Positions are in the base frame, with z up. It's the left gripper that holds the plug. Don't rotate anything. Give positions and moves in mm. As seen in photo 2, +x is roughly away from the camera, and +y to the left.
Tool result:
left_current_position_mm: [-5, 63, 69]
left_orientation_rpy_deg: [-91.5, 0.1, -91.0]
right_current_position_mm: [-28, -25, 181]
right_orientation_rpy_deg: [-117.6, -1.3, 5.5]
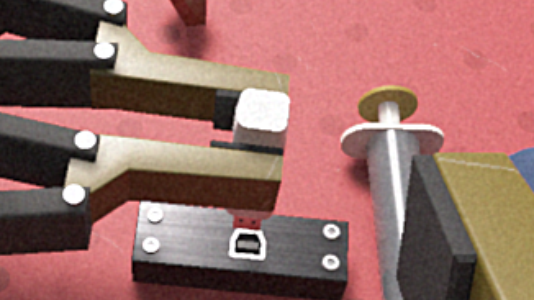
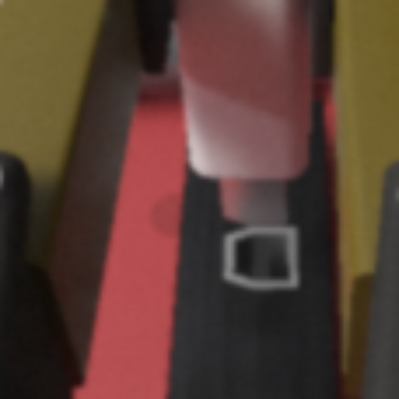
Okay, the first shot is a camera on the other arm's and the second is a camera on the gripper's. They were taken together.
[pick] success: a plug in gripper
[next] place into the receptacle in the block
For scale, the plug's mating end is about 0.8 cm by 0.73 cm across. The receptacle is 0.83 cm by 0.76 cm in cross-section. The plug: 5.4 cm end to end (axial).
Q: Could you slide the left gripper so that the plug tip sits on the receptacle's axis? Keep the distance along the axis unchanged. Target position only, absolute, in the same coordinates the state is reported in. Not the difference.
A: [-4, 63, 69]

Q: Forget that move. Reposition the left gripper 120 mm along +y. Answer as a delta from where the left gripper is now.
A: [0, 120, 0]

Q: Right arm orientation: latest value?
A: [-117.6, -1.3, 5.5]
